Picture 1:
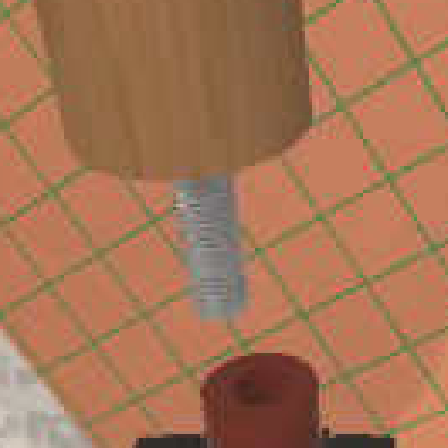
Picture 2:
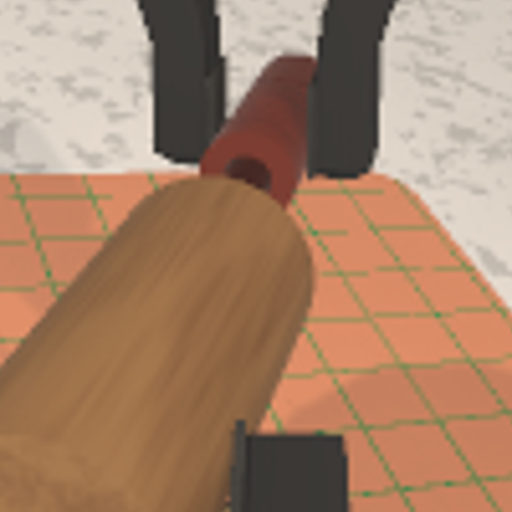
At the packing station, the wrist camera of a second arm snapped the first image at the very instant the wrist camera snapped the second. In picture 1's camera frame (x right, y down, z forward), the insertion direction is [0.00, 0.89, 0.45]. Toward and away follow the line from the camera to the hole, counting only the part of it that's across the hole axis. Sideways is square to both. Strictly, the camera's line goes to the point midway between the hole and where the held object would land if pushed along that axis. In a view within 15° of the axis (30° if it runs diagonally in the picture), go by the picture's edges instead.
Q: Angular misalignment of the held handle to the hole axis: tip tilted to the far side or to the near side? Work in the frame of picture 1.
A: Far side
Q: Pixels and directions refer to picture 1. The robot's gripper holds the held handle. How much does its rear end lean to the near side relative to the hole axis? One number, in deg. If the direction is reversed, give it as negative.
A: 5
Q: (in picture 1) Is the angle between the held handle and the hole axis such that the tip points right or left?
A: Right
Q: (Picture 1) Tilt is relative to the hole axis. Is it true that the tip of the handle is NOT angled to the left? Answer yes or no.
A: yes
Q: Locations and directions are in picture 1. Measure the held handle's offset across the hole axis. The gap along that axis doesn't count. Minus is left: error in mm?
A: -3.2 mm
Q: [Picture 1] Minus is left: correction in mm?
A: 3.2 mm
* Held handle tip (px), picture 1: (222, 305)
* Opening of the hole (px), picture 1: (260, 386)
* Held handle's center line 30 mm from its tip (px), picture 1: (178, 33)
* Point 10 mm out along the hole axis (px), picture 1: (253, 310)
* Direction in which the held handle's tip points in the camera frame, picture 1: [0.02, 0.84, 0.54]
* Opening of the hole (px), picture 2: (247, 179)
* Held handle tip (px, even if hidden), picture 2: (251, 211)
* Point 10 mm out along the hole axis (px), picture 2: (229, 210)
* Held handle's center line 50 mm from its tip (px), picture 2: (140, 392)
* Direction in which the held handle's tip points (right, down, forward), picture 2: [0.18, -0.25, 0.95]
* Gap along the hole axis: 11.1 mm
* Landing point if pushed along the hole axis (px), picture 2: (270, 177)
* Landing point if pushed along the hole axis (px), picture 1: (231, 389)
